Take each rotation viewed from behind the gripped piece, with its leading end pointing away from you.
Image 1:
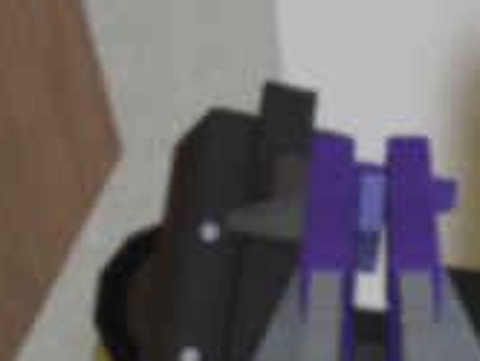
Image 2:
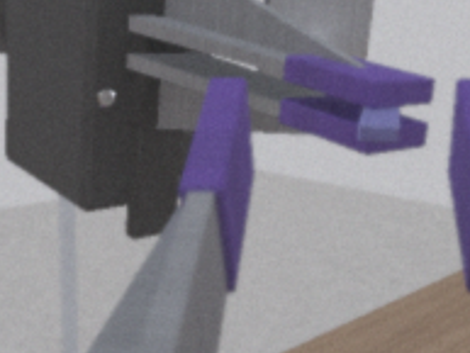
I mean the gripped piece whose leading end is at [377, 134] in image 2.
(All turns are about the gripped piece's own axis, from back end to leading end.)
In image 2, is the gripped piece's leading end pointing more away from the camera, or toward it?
toward

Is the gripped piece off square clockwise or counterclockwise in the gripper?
clockwise
